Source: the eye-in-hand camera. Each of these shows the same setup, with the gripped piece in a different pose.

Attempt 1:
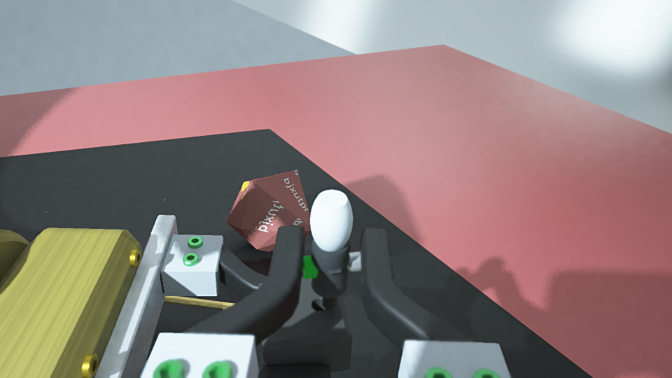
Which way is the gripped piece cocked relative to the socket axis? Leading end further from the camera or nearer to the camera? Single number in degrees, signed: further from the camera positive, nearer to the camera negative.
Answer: 0
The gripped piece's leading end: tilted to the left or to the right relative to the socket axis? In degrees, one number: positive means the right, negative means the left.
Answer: 0
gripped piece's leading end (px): [329, 304]
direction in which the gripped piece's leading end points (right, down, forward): [-0.03, 0.81, 0.58]

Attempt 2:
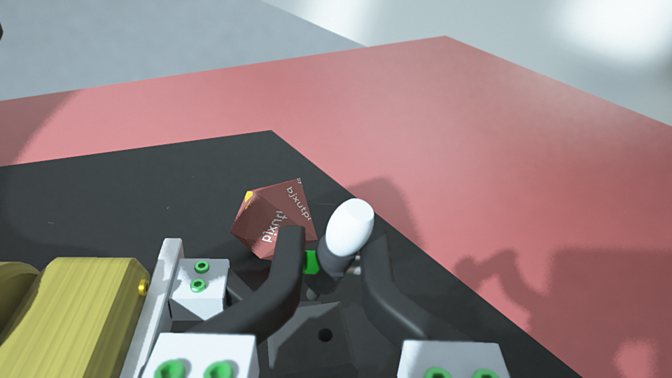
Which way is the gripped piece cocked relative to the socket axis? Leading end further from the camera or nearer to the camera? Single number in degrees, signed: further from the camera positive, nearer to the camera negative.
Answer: 6
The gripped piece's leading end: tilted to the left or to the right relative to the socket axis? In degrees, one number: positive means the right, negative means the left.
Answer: -17
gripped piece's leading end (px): [312, 295]
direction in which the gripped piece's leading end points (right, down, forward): [-0.33, 0.69, 0.64]

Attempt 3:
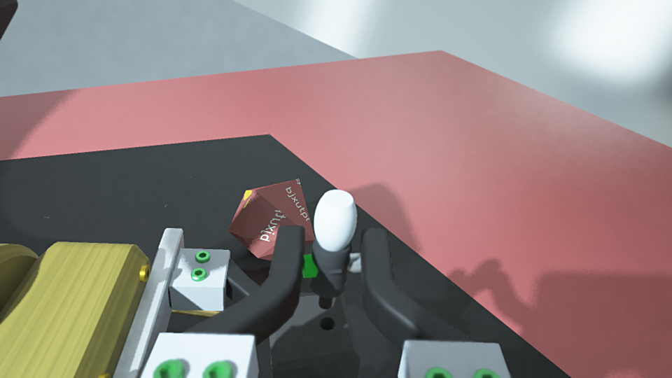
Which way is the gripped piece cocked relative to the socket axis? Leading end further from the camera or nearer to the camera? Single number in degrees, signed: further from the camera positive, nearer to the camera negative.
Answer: 0
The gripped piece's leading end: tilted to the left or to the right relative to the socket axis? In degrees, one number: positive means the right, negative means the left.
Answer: -2
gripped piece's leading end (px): [325, 304]
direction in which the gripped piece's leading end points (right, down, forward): [-0.09, 0.81, 0.57]

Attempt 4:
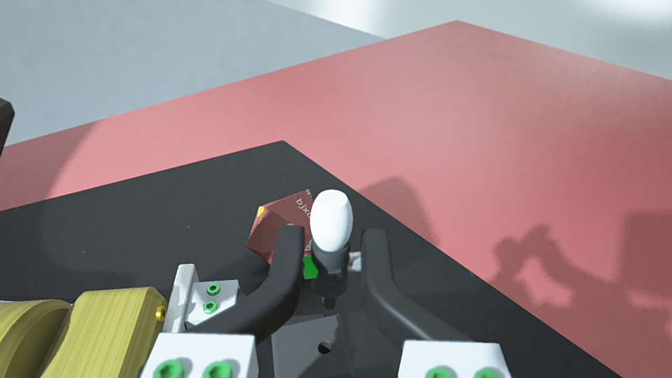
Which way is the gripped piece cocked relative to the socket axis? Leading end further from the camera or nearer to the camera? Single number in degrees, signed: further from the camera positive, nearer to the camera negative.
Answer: -1
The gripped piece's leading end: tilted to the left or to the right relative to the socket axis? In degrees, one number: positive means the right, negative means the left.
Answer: -6
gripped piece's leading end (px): [329, 304]
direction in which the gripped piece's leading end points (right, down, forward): [-0.03, 0.81, 0.58]

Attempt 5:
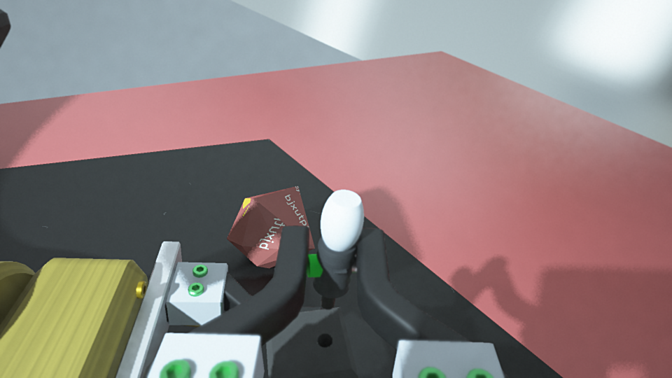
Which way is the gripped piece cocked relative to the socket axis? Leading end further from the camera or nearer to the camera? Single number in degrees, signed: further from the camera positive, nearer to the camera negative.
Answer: -1
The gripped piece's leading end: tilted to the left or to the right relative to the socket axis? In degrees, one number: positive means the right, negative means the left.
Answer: -4
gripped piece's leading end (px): [327, 304]
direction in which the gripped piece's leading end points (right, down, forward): [-0.13, 0.82, 0.57]

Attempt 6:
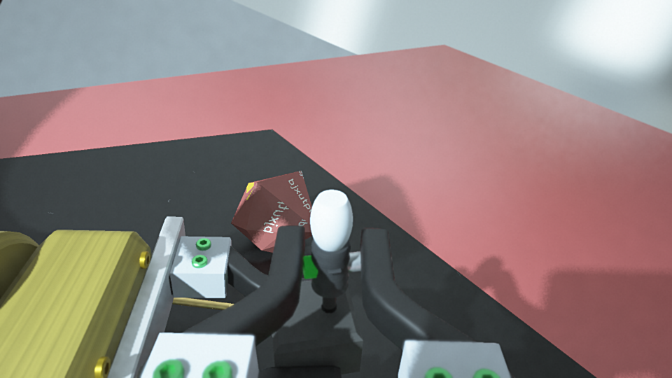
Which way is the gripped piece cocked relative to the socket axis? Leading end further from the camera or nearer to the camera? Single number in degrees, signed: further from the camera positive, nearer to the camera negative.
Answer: 0
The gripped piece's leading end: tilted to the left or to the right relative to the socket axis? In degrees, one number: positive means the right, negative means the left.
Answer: 0
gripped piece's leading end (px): [329, 304]
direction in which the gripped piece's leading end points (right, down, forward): [-0.03, 0.81, 0.58]

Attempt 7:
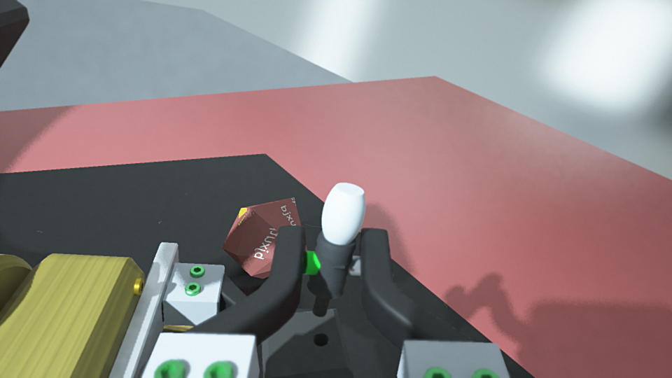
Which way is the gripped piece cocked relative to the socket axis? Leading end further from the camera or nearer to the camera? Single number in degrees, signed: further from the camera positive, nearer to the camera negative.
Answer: -9
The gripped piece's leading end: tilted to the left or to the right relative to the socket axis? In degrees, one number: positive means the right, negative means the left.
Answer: -7
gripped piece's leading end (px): [319, 312]
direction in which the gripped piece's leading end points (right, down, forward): [-0.21, 0.90, 0.38]
